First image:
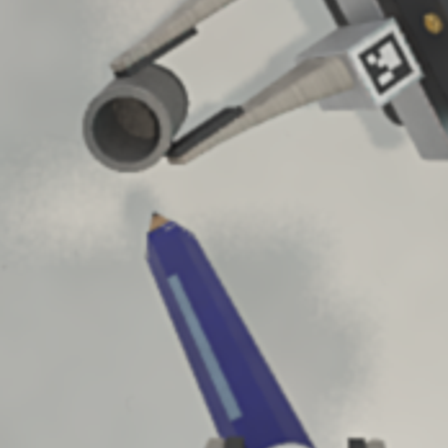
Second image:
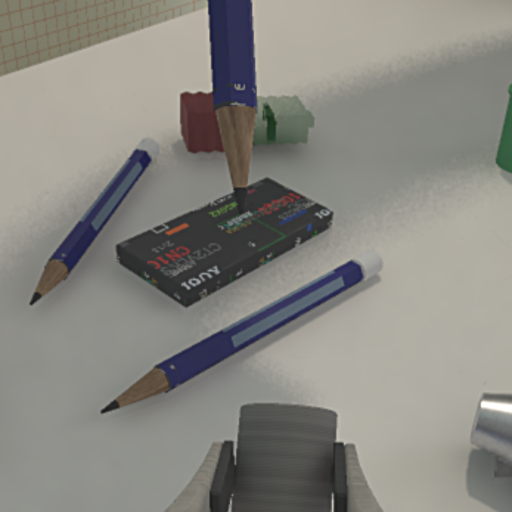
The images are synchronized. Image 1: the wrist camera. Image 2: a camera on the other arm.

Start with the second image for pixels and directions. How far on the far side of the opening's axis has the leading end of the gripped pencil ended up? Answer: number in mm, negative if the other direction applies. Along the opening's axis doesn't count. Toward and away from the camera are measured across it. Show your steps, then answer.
The second image: leading end at [241, 214], opening at [289, 409]
The first image: leading end at [154, 214], opening at [126, 130]
Let g be the gap along the axis, d the offset away from the second image's camera, and s the offset to the right in the second image
s ≈ -14.1 mm
In the second image it looks 41.8 mm out along the axis: 0.99 g - 0.12 d - 0.01 s = 41.8
In the first image it looks 10.2 mm out along the axis: 0.28 g + 0.92 d - 0.28 s = 10.2
Solving: g = 41.4 mm, d = -5.8 mm
=> -5.8
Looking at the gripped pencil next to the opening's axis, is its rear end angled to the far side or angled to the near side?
near side
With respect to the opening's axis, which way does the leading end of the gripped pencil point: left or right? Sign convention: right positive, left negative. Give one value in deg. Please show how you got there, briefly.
Leading end at [241, 214]
30 mm back along its center line: [234, 77]
If it were straight, that would be at [253, 91]
The difference has a component of 18.9 px left
At about 4.5 px/mm, that's 18.9 / 4.5 = 4.2 mm
Its rear end leans asin(4.2 / 30) = 8° that way, so its leading end points right
=> 8
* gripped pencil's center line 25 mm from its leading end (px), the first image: [171, 249]
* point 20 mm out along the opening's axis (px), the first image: [110, 149]
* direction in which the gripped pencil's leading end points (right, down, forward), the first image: [-0.27, -0.28, 0.92]
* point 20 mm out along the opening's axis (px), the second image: [296, 320]
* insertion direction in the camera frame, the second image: [-0.07, 0.97, -0.23]
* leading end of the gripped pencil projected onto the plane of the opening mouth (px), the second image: [222, 401]
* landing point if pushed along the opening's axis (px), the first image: [180, 166]
